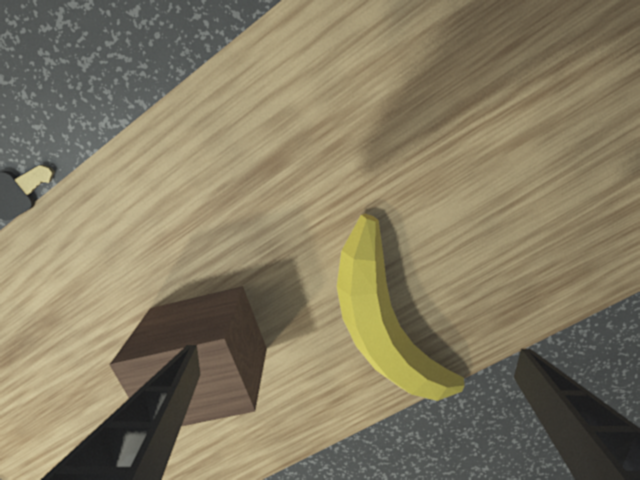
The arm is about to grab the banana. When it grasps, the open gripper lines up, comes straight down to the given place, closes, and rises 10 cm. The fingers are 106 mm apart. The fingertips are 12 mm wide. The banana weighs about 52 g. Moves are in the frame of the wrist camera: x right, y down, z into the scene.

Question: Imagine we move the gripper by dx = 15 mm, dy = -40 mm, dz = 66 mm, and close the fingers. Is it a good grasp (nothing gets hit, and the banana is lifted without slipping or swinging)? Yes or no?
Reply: No

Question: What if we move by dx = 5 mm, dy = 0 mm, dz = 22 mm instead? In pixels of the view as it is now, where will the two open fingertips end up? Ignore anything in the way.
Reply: (228, 342) and (501, 345)

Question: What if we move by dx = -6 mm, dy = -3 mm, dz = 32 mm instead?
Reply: (207, 330) and (464, 332)

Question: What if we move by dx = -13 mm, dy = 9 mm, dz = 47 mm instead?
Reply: (200, 348) and (436, 350)
